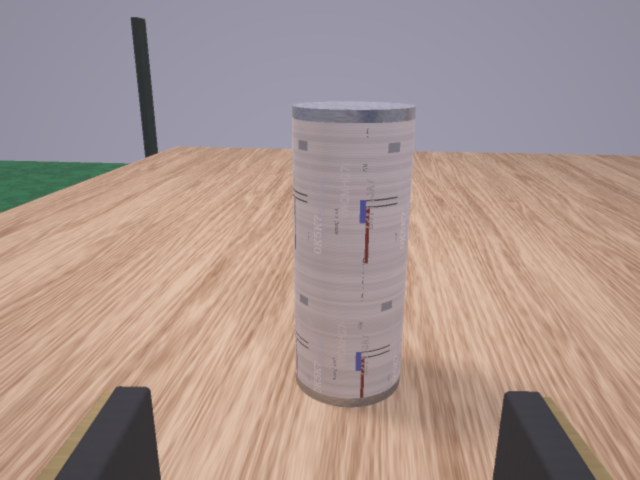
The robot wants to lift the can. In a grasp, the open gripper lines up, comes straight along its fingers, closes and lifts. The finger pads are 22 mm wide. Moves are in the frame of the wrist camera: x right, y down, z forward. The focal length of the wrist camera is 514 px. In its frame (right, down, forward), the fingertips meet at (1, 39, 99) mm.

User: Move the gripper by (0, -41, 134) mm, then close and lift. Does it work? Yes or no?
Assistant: No

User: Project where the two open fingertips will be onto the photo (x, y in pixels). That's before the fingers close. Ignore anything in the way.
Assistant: (250, 234) and (393, 235)

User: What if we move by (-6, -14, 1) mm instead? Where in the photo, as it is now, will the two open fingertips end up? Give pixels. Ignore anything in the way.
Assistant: (129, 369) and (465, 373)

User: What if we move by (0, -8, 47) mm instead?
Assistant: (209, 347) and (439, 350)

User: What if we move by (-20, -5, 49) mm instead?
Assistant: (140, 358) and (367, 361)

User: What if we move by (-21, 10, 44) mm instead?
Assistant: (132, 413) and (366, 416)

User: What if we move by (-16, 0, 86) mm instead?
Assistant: (189, 347) and (370, 349)
